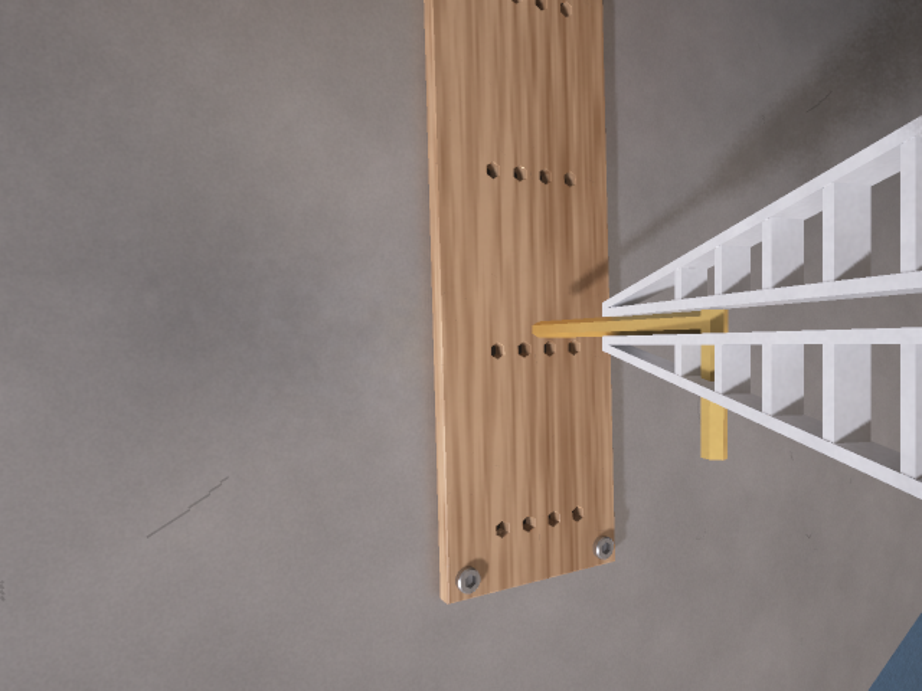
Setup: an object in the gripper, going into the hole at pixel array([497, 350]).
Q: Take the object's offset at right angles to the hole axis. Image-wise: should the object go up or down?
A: Down
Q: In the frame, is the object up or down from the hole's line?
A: It's up from the line in the frame.
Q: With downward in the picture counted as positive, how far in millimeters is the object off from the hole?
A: -5.4 mm
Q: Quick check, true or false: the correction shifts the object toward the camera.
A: True
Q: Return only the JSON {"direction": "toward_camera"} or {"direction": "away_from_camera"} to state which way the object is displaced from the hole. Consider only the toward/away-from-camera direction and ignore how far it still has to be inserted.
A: {"direction": "away_from_camera"}
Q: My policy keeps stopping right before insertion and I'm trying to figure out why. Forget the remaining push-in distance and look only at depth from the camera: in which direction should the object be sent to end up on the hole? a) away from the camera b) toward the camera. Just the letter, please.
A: b
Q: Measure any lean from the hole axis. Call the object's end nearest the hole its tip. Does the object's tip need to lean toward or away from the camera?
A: It needs to lean toward the camera.
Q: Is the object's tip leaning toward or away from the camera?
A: It's leaning away from the camera.
